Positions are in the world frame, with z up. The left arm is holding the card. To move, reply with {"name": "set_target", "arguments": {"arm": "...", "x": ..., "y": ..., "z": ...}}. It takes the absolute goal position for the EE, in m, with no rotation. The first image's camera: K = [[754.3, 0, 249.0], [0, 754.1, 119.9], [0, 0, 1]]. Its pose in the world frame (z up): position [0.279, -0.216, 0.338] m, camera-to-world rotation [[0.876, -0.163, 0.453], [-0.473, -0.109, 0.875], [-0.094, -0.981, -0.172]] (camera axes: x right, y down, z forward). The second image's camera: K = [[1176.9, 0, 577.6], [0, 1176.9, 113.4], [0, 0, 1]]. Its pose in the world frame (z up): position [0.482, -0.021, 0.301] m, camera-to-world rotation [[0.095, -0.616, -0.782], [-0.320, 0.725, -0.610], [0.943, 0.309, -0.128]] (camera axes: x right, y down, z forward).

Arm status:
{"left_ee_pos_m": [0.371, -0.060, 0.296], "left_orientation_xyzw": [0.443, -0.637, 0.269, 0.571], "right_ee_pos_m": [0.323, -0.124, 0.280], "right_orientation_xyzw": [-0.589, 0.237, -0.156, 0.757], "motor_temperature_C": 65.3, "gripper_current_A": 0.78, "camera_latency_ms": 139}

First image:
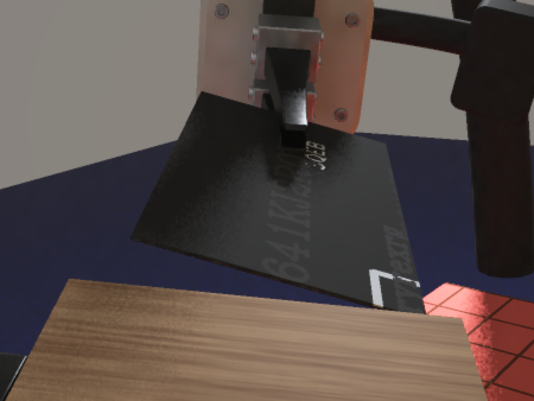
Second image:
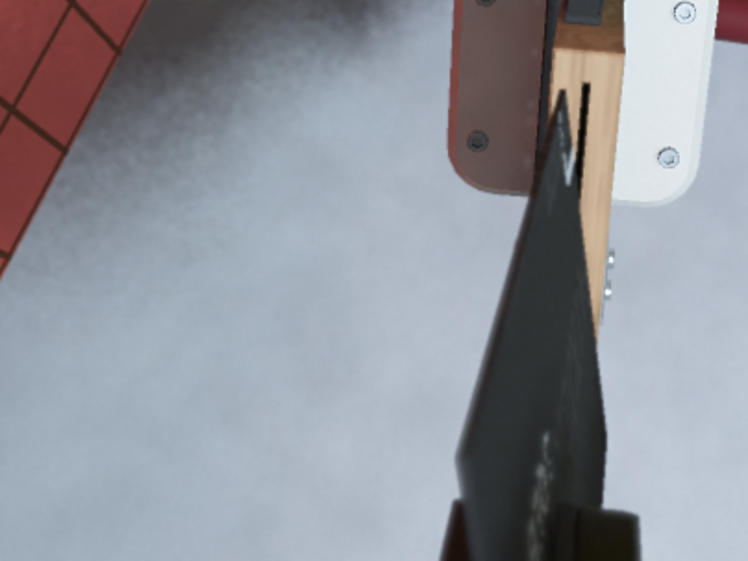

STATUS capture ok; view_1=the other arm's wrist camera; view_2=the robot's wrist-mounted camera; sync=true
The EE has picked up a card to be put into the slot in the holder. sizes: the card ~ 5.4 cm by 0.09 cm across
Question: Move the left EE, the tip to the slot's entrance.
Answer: {"name": "set_target", "arguments": {"arm": "left", "x": 0.363, "y": -0.066, "z": 0.293}}

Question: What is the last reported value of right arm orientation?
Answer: [-0.589, 0.237, -0.156, 0.757]

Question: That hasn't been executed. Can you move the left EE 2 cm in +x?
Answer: {"name": "set_target", "arguments": {"arm": "left", "x": 0.391, "y": -0.060, "z": 0.296}}
